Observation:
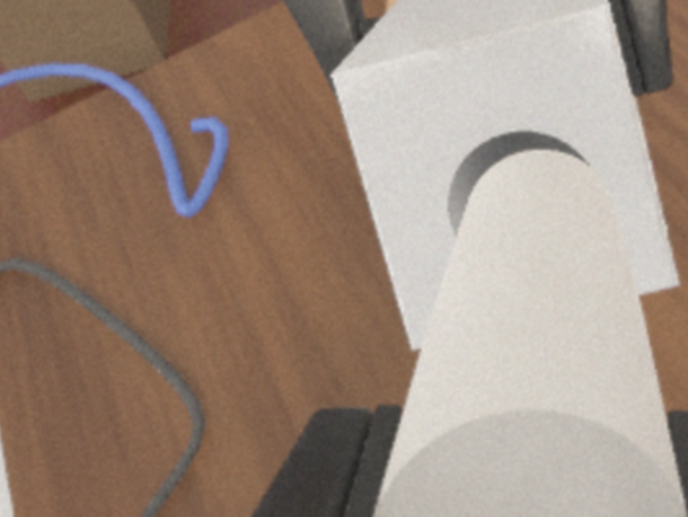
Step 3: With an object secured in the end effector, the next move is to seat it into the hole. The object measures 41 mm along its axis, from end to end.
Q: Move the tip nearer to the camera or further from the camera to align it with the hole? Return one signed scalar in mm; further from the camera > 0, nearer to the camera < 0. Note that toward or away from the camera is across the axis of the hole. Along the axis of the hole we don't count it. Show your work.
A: Tip at [541, 222], hole at [524, 205]
Gap along the axis ≈ 14.4 mm
Pushed straight in, it lands at [544, 166]
Its miss has a component of 40.2 px nearer to the camera
Scale that way ≈ 7.82 px/mm
Offset = 40.2 / 7.82 = 5.1 mm
Answer: 5.1
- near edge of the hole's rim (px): [531, 131]
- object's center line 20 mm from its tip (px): [537, 340]
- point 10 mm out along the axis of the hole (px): [520, 246]
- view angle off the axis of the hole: 26 deg
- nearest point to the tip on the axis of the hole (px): [517, 267]
